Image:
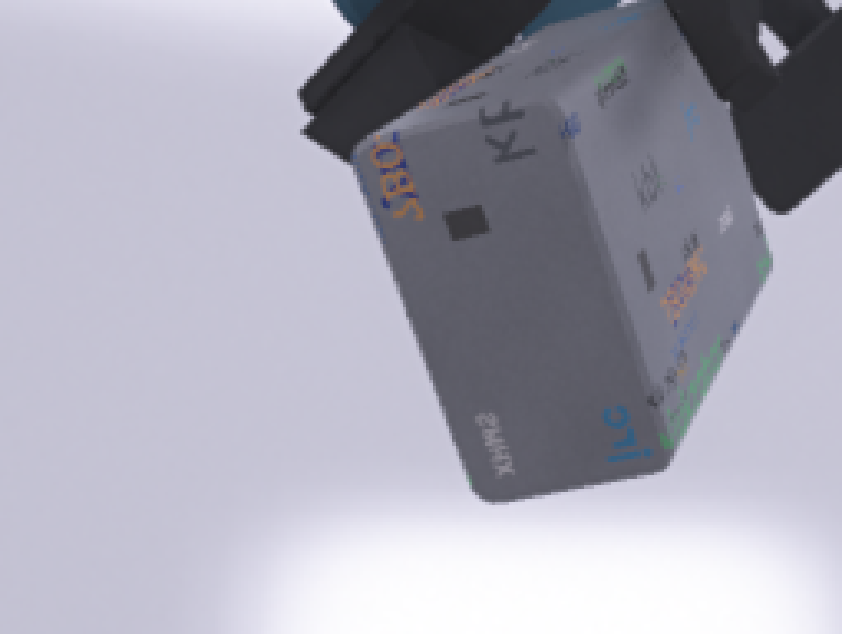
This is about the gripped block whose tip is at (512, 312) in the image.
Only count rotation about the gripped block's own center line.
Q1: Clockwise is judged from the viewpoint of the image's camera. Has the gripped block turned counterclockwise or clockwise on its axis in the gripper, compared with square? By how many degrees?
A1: 27.3° clockwise
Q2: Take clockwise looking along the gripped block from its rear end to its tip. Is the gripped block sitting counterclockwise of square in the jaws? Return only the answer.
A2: Yes
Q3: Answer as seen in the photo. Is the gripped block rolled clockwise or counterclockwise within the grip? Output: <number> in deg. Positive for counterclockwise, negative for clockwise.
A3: -27.3
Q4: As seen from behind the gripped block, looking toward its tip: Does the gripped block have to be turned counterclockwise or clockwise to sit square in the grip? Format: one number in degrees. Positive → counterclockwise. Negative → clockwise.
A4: -27.3
